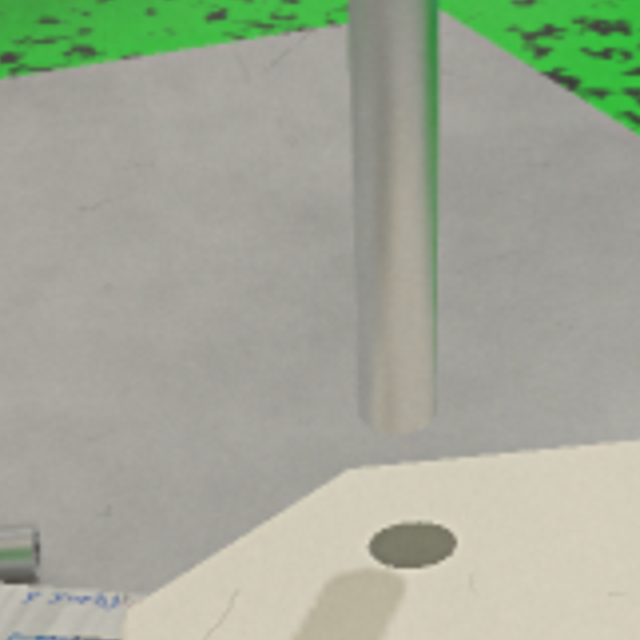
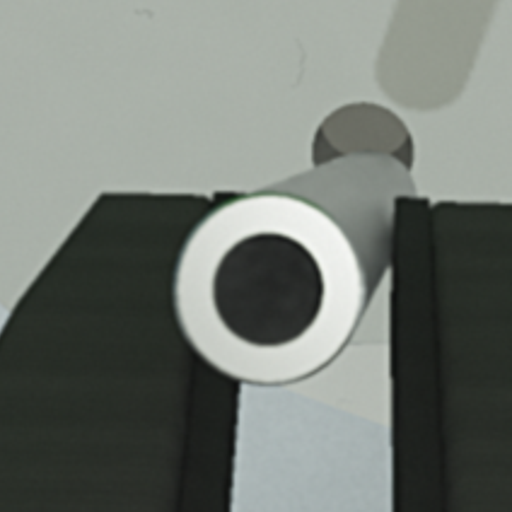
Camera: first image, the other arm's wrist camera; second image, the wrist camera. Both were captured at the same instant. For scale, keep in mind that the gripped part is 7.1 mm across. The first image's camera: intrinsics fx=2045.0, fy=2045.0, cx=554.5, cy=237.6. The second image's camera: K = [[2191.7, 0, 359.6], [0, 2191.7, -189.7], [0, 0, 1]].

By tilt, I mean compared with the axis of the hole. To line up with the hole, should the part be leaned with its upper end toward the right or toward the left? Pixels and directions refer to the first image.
Its upper end should be leaned toward the left.
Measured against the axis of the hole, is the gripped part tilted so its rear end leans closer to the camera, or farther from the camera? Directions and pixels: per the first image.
closer
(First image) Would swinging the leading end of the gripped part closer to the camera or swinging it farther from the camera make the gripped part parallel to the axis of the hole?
closer
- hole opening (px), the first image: (412, 544)
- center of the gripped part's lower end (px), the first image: (397, 408)
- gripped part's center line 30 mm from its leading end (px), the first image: (394, 118)
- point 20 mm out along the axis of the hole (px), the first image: (401, 346)
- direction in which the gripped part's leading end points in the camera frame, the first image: [-0.04, 0.82, 0.58]
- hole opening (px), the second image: (362, 152)
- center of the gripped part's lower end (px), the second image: (368, 200)
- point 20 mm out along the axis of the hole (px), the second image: (356, 222)
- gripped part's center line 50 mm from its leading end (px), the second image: (319, 243)
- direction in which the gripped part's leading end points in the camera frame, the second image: [0.05, 0.13, 0.99]
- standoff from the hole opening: 14.0 mm
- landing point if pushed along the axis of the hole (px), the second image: (371, 153)
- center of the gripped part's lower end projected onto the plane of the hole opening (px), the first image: (405, 545)
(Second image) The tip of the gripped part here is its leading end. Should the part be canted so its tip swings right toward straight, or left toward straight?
Left
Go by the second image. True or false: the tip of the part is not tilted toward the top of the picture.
True
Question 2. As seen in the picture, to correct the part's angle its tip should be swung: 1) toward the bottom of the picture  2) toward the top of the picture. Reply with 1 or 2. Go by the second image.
2
